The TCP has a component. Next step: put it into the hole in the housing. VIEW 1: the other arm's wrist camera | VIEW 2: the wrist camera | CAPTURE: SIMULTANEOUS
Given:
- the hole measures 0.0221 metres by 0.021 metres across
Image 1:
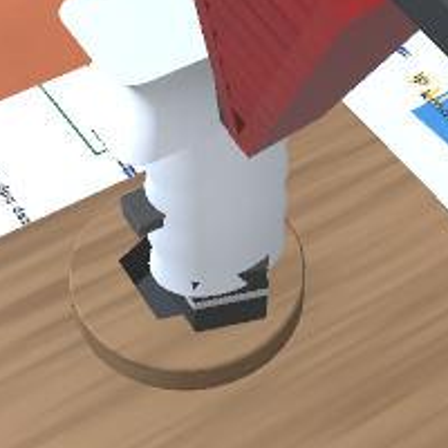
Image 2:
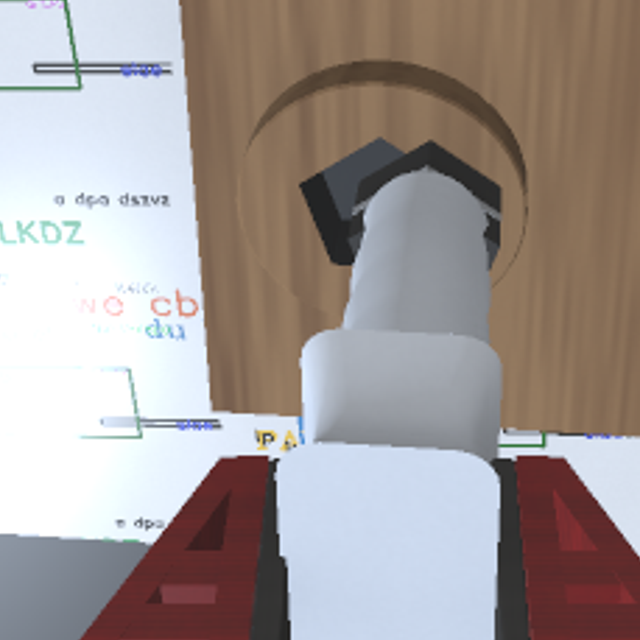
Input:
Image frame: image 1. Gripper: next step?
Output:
Shift the component 5.2 mm left and 4.8 mm away from the camera. Then guide it straight in.
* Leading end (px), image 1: [219, 287]
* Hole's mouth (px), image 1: [187, 264]
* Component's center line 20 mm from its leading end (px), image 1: [217, 208]
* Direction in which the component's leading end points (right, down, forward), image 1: [0.02, 0.75, 0.66]
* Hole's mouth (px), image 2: [380, 210]
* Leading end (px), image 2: [430, 199]
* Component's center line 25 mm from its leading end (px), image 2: [417, 324]
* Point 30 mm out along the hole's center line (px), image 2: [355, 365]
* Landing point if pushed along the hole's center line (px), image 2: [430, 199]
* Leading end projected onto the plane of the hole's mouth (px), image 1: [219, 287]

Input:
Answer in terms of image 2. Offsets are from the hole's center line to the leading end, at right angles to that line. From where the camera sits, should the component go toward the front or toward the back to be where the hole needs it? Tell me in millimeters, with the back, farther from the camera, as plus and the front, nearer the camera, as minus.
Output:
+2.9 mm

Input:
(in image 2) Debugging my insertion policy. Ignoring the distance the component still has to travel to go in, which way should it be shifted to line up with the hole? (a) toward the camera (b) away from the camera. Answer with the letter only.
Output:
b
